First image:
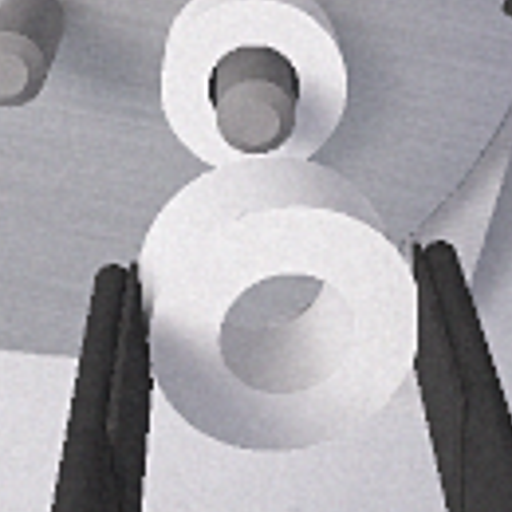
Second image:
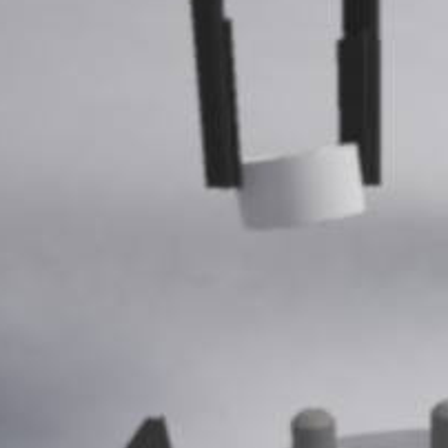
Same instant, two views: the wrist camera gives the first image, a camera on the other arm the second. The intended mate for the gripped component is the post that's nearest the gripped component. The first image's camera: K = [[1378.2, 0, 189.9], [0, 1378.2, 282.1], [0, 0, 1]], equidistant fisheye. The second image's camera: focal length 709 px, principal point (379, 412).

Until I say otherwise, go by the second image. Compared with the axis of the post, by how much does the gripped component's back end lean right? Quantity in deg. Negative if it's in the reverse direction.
-8
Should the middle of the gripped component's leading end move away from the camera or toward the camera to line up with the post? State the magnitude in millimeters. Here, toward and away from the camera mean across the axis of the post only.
Toward, 1 mm
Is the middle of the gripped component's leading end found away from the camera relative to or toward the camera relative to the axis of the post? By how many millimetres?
Away, 1 mm
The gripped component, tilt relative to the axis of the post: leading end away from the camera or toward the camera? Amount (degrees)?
Away, 2 degrees
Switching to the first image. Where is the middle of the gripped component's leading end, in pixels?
(264, 274)
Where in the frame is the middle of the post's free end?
(256, 123)
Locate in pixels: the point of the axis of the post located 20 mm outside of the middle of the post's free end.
(259, 187)
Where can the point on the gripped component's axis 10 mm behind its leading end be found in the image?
(282, 323)
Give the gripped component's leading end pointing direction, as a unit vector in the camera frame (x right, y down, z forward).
[-0.11, -0.44, 0.89]
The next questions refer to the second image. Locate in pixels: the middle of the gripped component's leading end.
(304, 219)
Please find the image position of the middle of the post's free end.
(312, 411)
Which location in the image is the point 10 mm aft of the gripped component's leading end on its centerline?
(294, 165)
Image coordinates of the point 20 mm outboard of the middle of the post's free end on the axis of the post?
(309, 318)
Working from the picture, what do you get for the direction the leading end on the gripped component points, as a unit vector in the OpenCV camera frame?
[0.13, 0.92, 0.37]
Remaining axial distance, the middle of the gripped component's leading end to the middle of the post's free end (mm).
40 mm
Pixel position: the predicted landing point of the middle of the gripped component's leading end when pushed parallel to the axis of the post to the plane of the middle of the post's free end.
(311, 410)
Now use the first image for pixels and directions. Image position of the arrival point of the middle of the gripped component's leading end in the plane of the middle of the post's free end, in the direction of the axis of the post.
(256, 128)
